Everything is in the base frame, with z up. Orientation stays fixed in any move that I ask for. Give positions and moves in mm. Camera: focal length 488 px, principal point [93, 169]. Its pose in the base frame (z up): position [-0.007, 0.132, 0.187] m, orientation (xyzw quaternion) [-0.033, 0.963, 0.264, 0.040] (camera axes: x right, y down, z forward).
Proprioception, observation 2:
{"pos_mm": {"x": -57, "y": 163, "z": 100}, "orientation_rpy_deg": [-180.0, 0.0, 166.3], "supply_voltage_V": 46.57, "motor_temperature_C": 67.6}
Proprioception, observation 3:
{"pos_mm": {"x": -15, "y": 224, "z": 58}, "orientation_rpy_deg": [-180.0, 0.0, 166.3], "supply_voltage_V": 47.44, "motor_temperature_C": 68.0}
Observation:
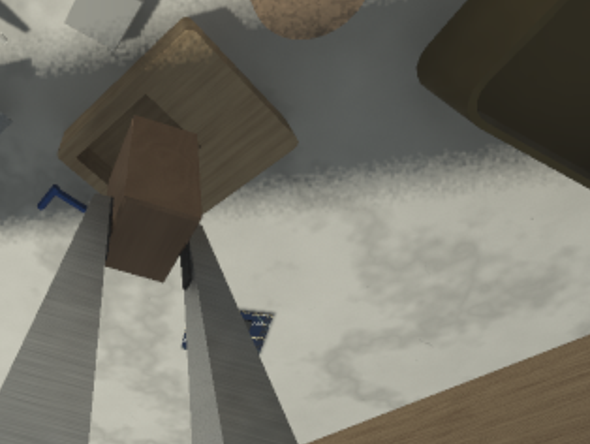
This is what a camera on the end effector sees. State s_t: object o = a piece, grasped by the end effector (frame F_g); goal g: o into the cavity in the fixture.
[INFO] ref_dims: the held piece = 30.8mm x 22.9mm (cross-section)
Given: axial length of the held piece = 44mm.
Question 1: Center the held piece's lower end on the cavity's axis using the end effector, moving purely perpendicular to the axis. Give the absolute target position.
{"x": -10, "y": 229, "z": 58}

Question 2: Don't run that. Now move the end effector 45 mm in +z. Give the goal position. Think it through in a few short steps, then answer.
Now at {"x": -15, "y": 224, "z": 58}
Move by {"x": 0, "y": 0, "z": 45}
x: -15 + 0 = -15
y: 224 + 0 = 224
z: 58 + 45 = 103
Answer: {"x": -15, "y": 224, "z": 103}
